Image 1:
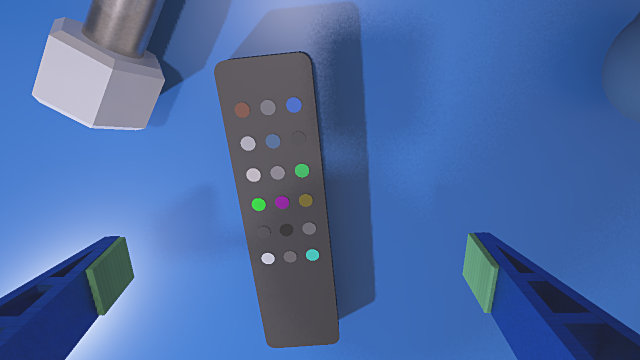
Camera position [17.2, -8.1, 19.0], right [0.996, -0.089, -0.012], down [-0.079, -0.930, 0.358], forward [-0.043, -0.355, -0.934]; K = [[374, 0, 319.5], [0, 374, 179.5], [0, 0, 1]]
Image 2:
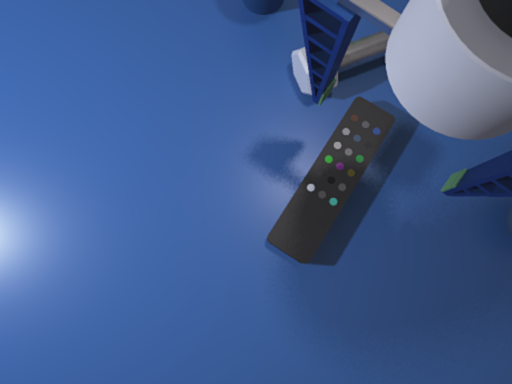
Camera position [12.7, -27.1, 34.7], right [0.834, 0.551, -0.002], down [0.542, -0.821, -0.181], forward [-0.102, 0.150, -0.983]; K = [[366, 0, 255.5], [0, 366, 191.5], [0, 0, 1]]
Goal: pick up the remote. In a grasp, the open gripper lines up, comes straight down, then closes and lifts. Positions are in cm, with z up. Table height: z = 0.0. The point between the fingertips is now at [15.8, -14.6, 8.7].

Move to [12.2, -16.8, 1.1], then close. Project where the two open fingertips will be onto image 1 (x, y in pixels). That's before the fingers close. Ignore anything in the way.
[146, 219] and [345, 216]

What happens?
It's held firmly, and lifts cleanly.

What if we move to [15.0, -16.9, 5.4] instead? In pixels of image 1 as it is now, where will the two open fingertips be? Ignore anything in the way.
[165, 261] and [416, 259]

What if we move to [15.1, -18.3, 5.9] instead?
[170, 298] and [421, 296]
